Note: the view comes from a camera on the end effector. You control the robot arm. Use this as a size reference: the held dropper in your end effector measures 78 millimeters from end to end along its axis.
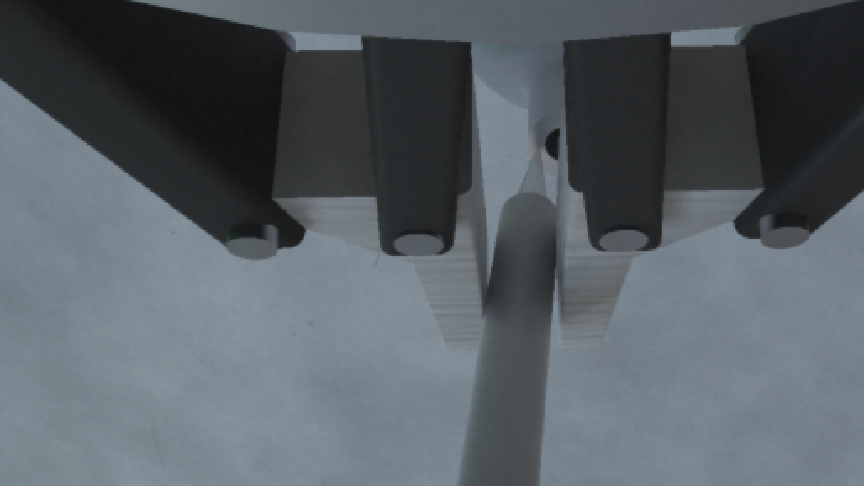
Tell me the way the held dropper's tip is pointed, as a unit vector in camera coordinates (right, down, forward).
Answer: [0.03, -0.58, 0.81]
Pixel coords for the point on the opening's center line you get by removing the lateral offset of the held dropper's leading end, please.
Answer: (564, 148)
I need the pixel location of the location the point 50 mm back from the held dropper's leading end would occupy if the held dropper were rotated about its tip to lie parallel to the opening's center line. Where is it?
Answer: (538, 382)
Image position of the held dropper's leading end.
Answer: (537, 154)
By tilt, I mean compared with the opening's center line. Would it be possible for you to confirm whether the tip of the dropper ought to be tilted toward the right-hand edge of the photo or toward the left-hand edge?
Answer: It ought to be tilted toward the left-hand edge.
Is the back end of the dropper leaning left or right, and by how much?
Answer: Left, 3.5°
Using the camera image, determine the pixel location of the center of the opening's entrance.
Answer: (564, 144)
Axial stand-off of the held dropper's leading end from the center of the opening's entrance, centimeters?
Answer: 0.11 cm
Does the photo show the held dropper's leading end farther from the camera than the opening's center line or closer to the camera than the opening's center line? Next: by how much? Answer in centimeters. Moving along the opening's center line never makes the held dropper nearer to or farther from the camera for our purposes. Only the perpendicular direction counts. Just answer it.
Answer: Farther, 0.09 cm
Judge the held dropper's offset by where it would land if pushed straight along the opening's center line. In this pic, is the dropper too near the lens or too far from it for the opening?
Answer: Too far
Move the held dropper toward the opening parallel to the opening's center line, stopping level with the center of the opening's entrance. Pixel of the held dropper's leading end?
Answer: (537, 150)
